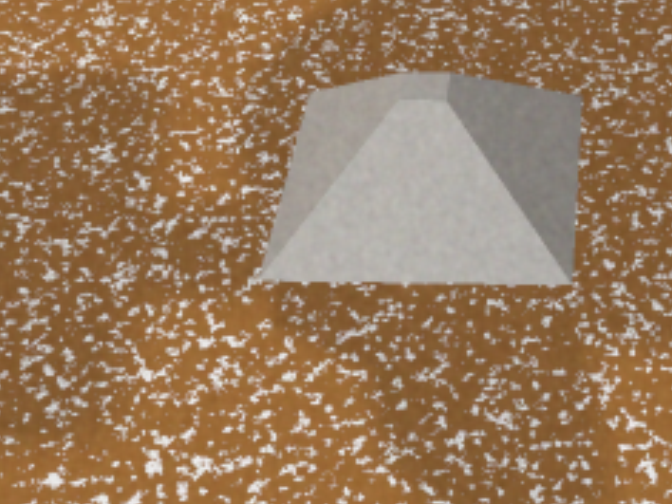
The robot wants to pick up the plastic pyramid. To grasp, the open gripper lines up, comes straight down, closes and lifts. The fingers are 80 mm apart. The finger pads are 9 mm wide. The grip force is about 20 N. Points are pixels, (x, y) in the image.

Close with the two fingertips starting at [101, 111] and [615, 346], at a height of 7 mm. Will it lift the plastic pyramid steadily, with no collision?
No
